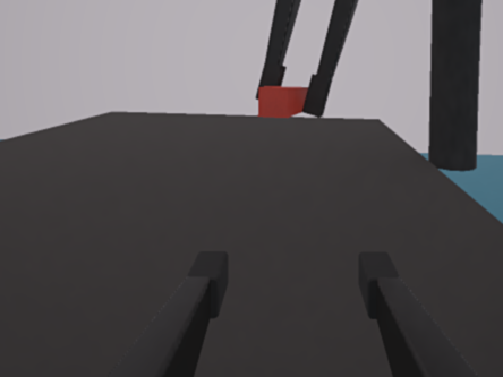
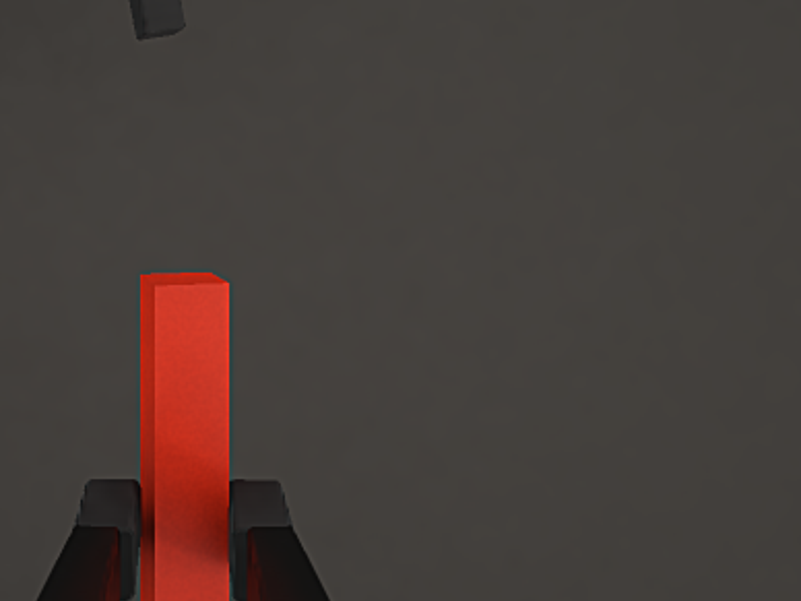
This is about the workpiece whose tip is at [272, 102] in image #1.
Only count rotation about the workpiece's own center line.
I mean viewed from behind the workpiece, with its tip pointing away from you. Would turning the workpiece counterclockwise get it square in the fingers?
yes
